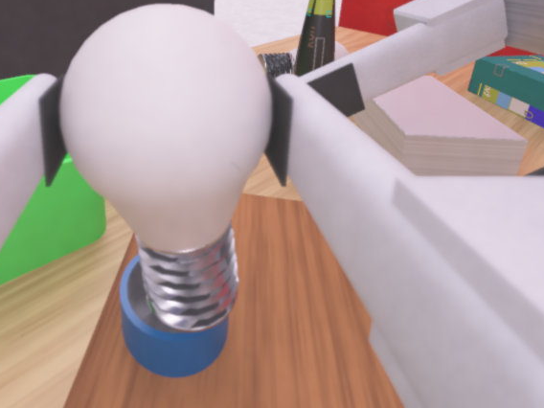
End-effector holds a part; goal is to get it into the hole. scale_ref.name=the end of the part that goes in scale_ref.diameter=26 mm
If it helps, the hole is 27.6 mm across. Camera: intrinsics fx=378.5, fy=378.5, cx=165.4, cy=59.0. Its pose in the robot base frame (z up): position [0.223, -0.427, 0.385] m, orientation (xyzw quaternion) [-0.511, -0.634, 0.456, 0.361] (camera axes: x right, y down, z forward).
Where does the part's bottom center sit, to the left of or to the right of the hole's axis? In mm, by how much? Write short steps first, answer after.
Bottom at (192, 290), hole at (174, 284)
Gap along the axis ≈ 1.7 mm
Pushed straight in, it lands at (192, 294)
Its miss has a component of 17.8 px right
Scale that way ≈ 3.53 px/mm
Offset = 17.8 / 3.53 = 5.0 mm
=> Right, 5.0 mm
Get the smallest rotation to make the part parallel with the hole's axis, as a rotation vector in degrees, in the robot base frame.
[-7, 1, 0]
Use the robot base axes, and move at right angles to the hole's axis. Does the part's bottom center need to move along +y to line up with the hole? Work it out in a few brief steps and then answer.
Move right ≈ -5.0 mm, along [-0.17, 0.99, 0.00]
Move to the far side ≈ 2.9 mm, along [-0.99, -0.17, 0.00]
y: -5.0 × 0.99 + 2.9 × -0.17 = -5.4 mm
=> No
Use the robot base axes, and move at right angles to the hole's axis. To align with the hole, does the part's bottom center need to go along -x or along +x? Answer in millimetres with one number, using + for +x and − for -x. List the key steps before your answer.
Move right ≈ -5.0 mm, along [-0.17, 0.99, 0.00]
Move to the far side ≈ 2.9 mm, along [-0.99, -0.17, 0.00]
x: -5.0 × -0.17 + 2.9 × -0.99 = -2.0 mm
=> -2.0
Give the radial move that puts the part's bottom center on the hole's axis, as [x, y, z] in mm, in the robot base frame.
[-2.0, -5.4, 0.0]
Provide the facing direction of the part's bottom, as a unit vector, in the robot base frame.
[0.01, 0.13, -0.99]
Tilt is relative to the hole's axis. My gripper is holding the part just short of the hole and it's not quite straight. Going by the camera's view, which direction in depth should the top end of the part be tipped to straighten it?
Toward the camera
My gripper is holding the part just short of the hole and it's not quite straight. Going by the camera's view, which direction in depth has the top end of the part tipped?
Away from the camera
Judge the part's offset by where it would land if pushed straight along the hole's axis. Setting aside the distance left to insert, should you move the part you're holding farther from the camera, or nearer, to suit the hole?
Farther
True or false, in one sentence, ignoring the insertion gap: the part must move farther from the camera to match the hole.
True, it must move farther from the camera.
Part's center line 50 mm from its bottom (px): (169, 129)
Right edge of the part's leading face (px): (234, 287)
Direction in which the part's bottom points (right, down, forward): [0.13, 0.95, 0.29]
